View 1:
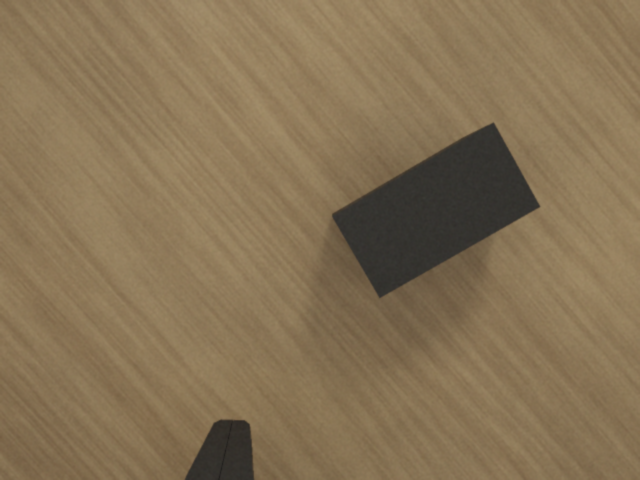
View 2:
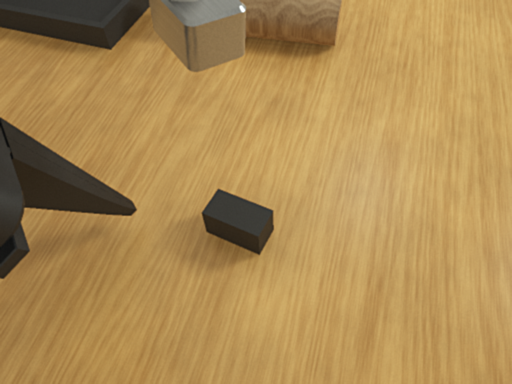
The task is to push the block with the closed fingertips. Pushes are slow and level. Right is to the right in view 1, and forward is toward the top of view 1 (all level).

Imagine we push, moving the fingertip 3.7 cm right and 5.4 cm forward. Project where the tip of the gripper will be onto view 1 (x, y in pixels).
(388, 201)

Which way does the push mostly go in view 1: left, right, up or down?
up

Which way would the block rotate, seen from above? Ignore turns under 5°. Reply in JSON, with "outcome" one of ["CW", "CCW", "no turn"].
{"outcome": "CW"}
